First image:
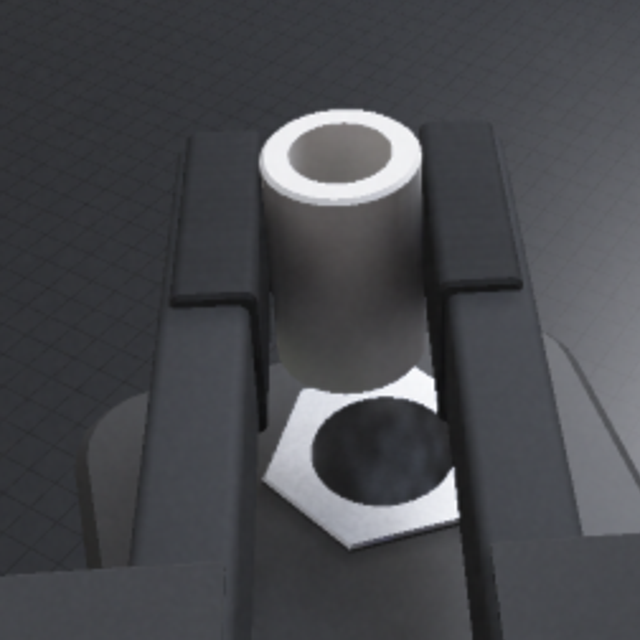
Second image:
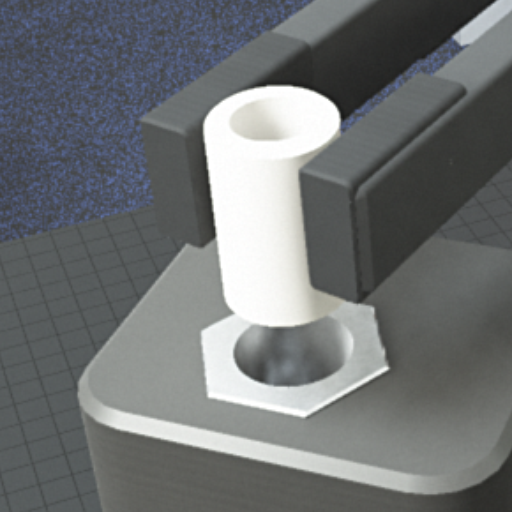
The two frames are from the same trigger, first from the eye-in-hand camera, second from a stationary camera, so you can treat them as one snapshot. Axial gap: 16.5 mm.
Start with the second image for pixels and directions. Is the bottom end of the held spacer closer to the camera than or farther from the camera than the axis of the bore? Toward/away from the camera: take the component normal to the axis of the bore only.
Closer

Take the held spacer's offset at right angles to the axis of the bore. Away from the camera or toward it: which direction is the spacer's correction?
Away from the camera.
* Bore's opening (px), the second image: [293, 347]
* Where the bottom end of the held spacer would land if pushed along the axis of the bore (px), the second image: [297, 368]
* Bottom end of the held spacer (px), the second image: [288, 286]
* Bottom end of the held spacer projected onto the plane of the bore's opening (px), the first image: [355, 429]
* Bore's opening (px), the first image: [383, 449]
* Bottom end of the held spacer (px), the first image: [352, 340]
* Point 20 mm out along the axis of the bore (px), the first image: [380, 340]
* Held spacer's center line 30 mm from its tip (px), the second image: [272, 123]
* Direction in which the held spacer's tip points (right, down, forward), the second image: [0.02, 0.82, 0.58]

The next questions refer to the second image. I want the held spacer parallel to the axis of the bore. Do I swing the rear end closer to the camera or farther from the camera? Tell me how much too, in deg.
Farther, 1 degree
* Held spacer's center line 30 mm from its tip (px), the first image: [340, 157]
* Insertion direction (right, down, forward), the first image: [-0.01, 0.84, 0.54]

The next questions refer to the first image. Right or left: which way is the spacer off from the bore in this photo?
It's off to the left.

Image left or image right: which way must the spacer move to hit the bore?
Image right
